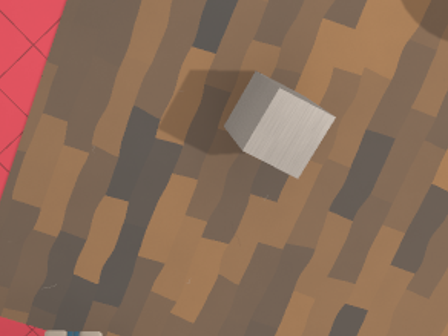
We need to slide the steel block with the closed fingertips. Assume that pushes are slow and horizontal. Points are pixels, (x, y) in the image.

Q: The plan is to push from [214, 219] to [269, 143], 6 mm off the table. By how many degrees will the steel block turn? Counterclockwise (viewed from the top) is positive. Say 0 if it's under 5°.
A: 20
